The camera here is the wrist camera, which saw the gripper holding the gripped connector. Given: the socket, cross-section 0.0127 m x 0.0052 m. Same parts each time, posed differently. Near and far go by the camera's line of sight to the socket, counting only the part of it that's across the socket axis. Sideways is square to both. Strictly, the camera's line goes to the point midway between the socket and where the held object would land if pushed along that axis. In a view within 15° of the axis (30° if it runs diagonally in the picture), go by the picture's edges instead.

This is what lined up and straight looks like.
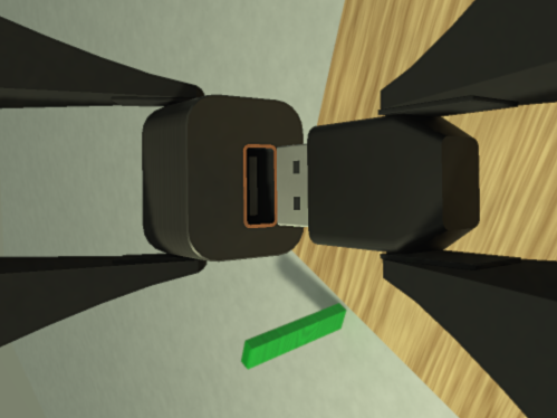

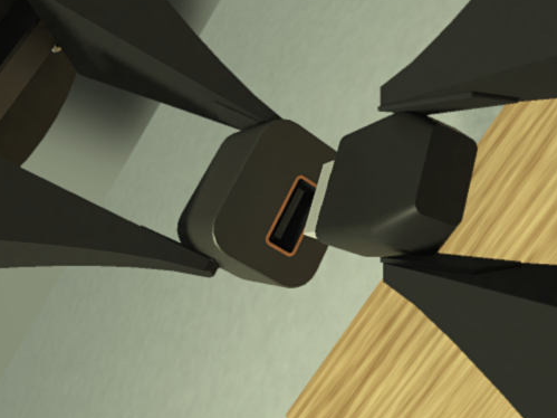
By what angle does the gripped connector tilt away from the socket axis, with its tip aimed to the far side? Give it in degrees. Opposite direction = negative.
8
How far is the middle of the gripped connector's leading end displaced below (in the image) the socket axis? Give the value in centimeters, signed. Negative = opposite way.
-0.2
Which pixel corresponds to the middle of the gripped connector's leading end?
x=325, y=202

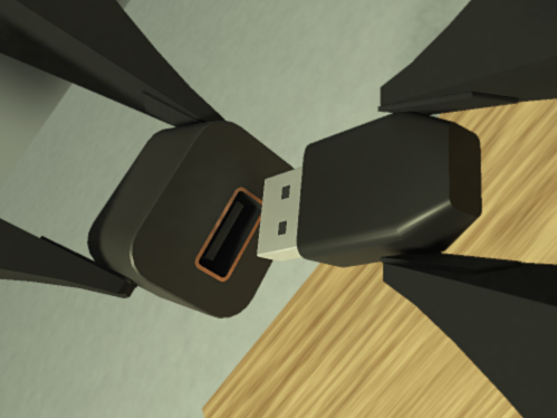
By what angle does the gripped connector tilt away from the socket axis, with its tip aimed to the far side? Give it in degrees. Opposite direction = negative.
-4
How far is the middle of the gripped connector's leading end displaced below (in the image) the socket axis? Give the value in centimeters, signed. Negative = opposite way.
-0.3
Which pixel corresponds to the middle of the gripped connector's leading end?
x=272, y=219

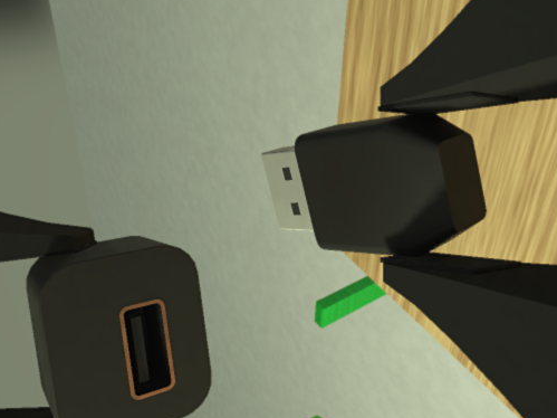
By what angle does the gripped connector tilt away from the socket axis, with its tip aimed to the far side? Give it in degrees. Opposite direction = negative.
-8
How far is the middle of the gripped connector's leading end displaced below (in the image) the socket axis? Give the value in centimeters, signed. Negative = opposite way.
-2.8
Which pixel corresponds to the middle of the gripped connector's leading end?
x=281, y=187

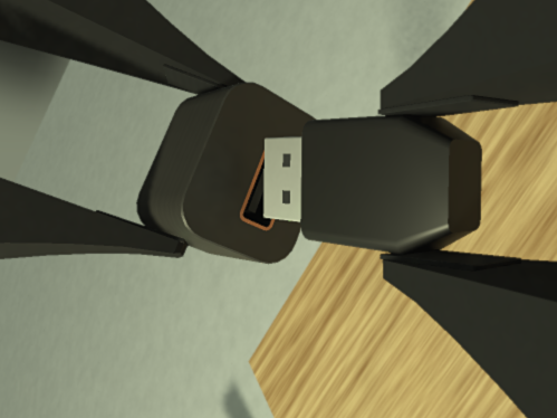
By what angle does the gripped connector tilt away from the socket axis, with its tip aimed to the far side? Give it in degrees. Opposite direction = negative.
-5
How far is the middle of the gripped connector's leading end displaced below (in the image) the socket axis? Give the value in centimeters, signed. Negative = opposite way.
-0.1
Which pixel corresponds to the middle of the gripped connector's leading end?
x=275, y=177

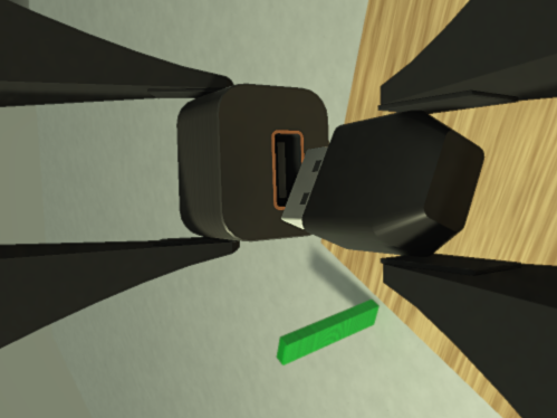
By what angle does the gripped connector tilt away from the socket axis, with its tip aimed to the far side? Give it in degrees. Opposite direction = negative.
3
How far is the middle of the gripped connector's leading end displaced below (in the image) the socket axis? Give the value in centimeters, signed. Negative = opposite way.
0.3
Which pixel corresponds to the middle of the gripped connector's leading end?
x=305, y=189

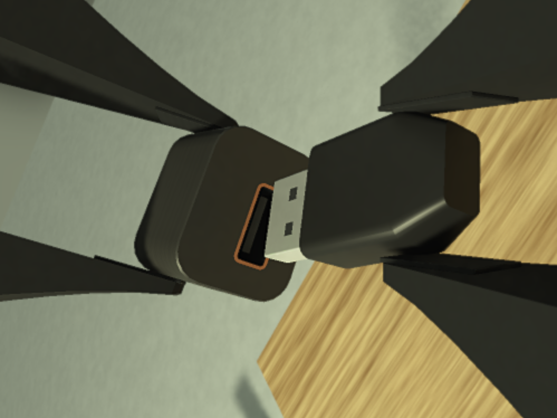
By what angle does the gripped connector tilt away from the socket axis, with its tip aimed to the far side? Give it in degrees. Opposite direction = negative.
-3
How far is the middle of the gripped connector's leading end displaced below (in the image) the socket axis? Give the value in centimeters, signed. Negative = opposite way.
-0.1
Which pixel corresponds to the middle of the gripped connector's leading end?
x=281, y=221

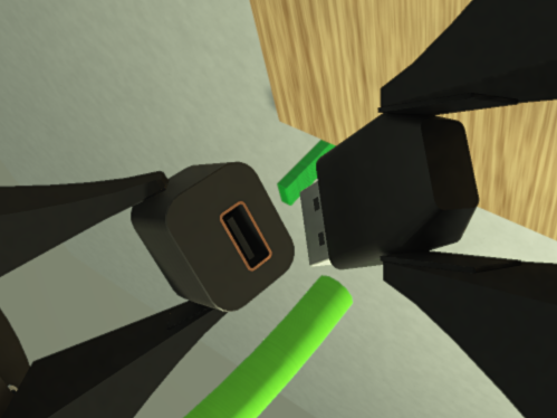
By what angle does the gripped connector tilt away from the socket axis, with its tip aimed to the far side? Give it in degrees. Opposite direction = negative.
12
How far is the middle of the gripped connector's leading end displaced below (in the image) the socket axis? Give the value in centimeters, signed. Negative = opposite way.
-0.3
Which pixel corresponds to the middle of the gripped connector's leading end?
x=316, y=227
